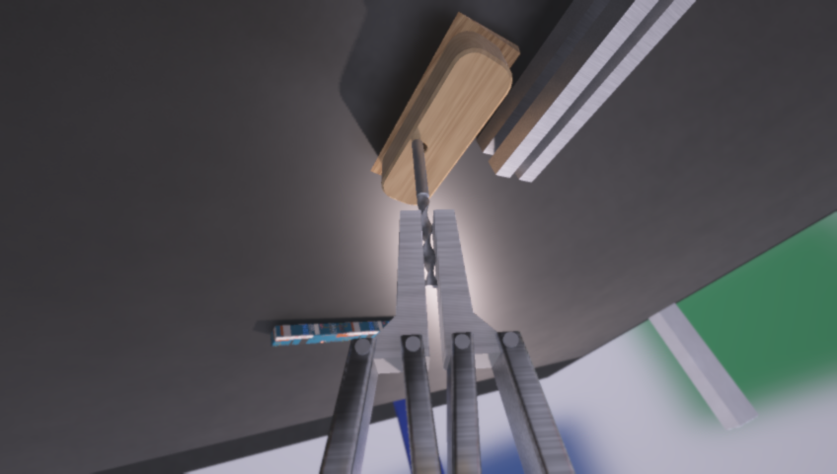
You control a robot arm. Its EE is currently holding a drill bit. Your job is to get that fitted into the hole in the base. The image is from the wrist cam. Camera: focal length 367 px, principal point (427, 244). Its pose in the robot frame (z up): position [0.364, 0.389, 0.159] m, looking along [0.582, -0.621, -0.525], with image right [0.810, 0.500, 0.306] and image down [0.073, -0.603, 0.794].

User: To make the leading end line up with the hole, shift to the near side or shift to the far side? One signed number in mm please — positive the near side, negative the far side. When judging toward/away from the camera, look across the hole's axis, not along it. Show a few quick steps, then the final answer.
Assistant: Leading end at (417, 142), hole at (421, 148)
Gap along the axis ≈ 0.4 mm
Pushed straight in, it lands at (417, 142)
Its miss has a component of 5.9 px to the near side
Scale that way ≈ 1.78 px/mm
Offset = 5.9 / 1.78 = 3.3 mm
=> -3.3

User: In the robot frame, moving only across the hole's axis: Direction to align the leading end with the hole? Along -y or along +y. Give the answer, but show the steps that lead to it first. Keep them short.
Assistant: Move right ≈ 1.9 mm, along [0.81, 0.53, 0.25]
Move to the far side ≈ 3.3 mm, along [0.51, -0.85, 0.16]
y: 1.9 × 0.53 + 3.3 × -0.85 = -1.8 mm
=> -y

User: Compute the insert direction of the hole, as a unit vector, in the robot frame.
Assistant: [0.30, 0.00, -0.95]

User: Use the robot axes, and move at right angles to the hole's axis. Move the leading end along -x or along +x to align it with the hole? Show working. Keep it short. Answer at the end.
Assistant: Move right ≈ 1.9 mm, along [0.81, 0.53, 0.25]
Move to the far side ≈ 3.3 mm, along [0.51, -0.85, 0.16]
x: 1.9 × 0.81 + 3.3 × 0.51 = 3.2 mm
=> +x

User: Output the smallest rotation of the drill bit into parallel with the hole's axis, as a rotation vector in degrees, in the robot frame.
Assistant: [-6, -6, -2]

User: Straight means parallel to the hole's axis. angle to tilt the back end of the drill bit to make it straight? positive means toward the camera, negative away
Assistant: +8°

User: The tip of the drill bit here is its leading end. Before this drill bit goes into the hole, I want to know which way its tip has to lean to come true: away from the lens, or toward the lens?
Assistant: Away from the lens

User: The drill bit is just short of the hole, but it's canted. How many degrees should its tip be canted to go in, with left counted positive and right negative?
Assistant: -2°

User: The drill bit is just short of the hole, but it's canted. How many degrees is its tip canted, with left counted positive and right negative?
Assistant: +2°

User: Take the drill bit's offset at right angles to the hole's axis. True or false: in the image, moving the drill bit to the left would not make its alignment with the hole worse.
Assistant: False

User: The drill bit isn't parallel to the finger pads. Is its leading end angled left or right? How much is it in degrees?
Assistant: 2 degrees left
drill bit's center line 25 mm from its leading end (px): (421, 180)
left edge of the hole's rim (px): (415, 148)
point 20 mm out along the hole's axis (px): (423, 172)
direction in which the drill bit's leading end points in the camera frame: [-0.09, -0.82, 0.56]
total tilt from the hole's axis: 8 degrees
